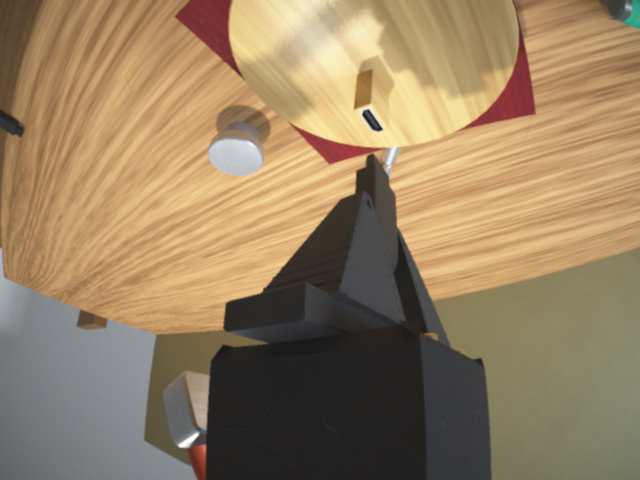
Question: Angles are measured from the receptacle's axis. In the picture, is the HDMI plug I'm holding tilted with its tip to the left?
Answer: Yes

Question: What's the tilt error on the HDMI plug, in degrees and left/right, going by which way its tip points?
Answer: 2° left

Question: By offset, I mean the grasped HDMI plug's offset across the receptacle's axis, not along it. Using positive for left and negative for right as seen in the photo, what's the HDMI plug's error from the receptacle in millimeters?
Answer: -2.9 mm

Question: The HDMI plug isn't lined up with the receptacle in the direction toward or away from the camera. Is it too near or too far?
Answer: Too far

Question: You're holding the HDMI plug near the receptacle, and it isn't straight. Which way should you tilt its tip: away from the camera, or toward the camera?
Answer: toward

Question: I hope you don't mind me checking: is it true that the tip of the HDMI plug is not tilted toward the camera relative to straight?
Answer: Yes
